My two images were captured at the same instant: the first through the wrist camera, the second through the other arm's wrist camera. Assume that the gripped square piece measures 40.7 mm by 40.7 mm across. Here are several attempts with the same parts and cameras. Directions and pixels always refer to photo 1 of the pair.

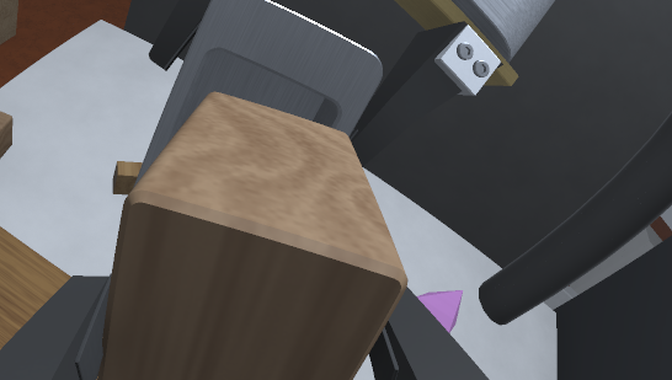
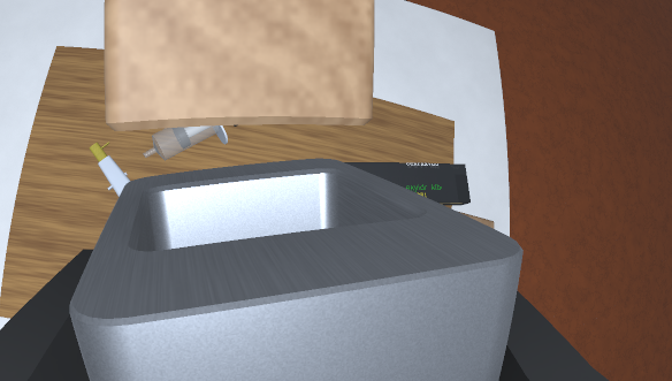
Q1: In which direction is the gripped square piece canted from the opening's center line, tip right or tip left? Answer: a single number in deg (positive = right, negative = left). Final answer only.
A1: 4

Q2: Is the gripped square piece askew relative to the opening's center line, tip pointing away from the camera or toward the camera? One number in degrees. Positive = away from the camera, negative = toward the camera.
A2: 1

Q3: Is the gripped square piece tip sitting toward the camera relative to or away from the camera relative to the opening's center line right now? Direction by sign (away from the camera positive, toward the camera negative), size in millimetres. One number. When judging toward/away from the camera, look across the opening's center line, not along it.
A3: 7.5
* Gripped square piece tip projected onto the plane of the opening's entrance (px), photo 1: (257, 160)

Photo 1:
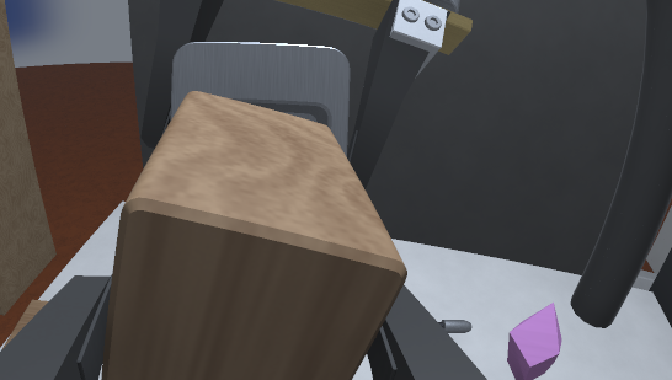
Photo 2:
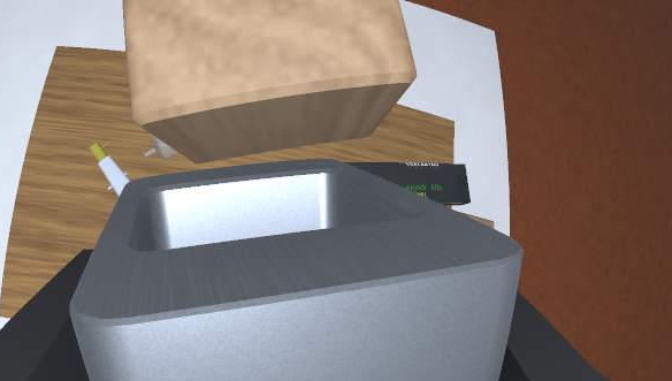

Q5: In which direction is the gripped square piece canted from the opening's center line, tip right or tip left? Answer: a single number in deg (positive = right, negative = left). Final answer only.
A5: -1

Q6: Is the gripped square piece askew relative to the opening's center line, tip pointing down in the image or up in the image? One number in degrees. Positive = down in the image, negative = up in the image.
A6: -19

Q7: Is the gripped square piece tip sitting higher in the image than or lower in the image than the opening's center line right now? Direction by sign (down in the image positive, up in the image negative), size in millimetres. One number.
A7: 0.4
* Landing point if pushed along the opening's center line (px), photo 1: (243, 172)

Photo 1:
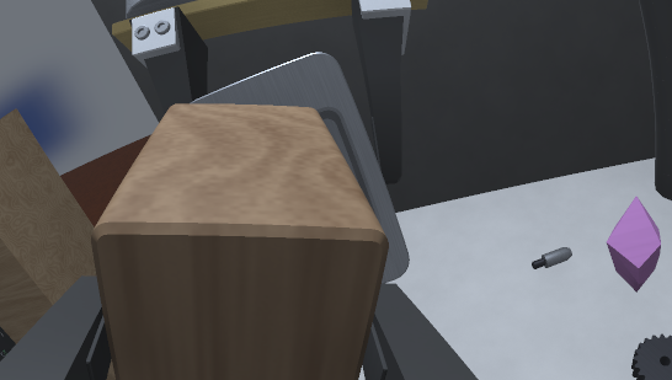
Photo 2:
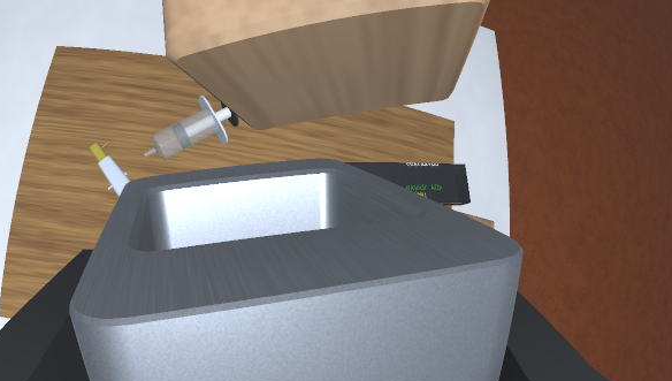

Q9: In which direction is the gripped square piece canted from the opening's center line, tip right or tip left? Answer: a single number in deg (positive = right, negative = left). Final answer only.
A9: -8

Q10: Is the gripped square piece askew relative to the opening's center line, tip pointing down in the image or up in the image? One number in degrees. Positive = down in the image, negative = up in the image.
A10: -20

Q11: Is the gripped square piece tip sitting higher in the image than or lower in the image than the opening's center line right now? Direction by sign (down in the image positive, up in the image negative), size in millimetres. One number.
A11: -5.5
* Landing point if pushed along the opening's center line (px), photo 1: (251, 173)
